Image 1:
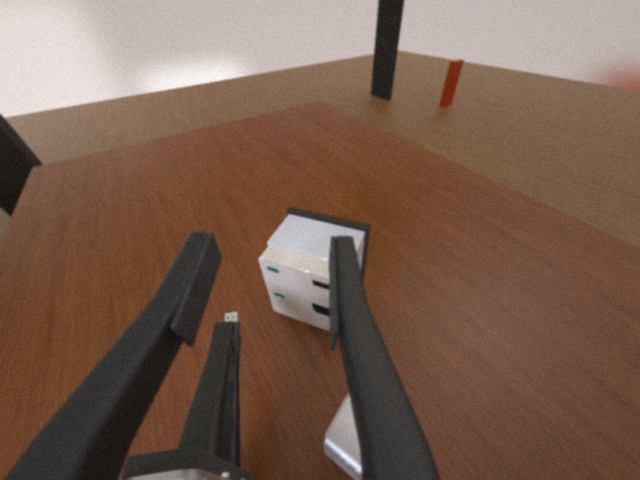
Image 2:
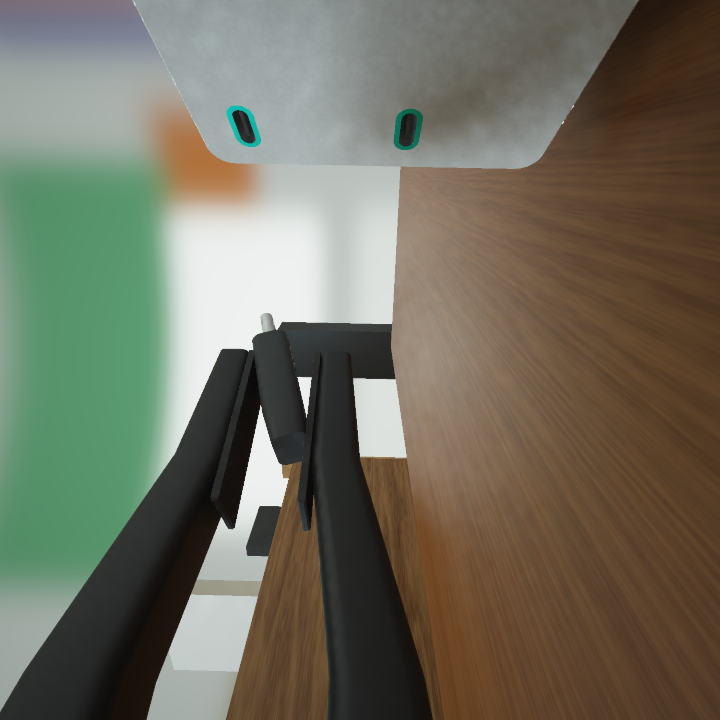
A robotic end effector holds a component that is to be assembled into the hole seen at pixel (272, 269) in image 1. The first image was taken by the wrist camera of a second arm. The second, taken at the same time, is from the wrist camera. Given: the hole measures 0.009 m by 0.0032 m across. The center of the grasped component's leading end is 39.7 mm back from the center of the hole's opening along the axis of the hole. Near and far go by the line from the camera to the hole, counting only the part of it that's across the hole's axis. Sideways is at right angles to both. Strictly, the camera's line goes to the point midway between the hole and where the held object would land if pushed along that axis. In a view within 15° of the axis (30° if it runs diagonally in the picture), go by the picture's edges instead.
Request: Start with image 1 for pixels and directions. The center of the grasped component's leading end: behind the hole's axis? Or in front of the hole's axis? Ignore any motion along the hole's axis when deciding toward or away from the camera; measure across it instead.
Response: behind

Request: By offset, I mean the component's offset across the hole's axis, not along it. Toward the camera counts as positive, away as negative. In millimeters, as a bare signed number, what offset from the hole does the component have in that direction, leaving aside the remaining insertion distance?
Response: -10

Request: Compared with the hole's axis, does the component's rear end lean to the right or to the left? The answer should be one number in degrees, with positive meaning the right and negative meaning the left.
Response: +35

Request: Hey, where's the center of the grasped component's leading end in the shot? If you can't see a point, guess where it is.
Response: [231, 312]

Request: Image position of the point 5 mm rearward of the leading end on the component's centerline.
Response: [231, 320]

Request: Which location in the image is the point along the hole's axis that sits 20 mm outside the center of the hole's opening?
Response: [258, 290]

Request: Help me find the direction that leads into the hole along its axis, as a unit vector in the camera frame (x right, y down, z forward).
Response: [0.38, -0.65, 0.66]

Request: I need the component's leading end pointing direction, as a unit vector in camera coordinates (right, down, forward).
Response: [-0.15, -0.86, 0.49]

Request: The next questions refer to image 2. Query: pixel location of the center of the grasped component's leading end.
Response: [269, 327]

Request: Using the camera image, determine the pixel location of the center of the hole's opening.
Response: [244, 127]

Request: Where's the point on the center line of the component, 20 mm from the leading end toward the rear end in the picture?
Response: [282, 399]

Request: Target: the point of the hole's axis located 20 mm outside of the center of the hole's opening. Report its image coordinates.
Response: [235, 214]

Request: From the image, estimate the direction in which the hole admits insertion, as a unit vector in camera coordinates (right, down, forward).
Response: [0.02, -0.98, 0.21]

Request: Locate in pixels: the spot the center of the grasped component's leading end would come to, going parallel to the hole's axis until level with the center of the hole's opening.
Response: [281, 163]

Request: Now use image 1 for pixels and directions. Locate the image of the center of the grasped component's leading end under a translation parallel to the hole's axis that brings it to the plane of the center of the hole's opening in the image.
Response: [262, 270]
